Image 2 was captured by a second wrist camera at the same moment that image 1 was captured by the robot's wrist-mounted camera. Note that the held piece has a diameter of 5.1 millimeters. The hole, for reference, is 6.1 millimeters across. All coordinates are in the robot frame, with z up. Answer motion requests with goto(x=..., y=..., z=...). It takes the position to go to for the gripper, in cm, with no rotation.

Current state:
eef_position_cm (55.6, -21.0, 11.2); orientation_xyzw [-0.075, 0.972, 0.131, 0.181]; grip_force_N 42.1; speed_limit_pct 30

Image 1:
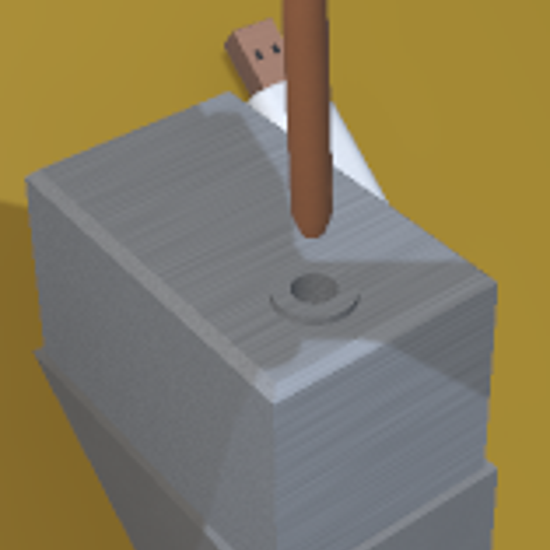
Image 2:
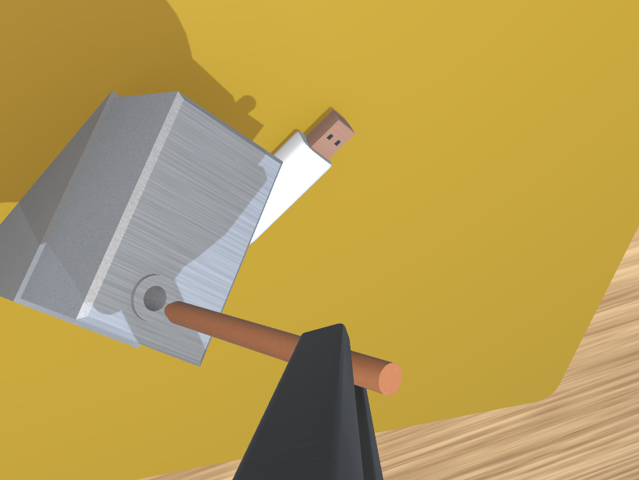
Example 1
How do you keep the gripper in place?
goto(x=55.6, y=-21.0, z=11.2)
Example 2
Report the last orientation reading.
[-0.075, 0.972, 0.131, 0.181]
